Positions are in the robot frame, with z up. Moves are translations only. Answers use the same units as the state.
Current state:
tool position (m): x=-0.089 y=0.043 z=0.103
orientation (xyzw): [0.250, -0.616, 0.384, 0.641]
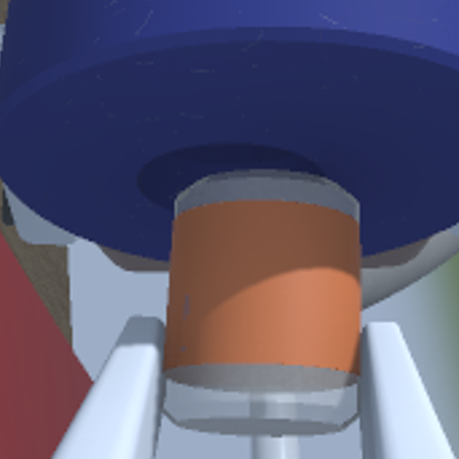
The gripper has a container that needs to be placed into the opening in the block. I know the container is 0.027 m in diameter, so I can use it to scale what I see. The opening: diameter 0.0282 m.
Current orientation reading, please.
[0.250, -0.616, 0.384, 0.641]
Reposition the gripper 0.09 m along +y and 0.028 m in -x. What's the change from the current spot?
x=-0.028 y=0.090 z=0.000
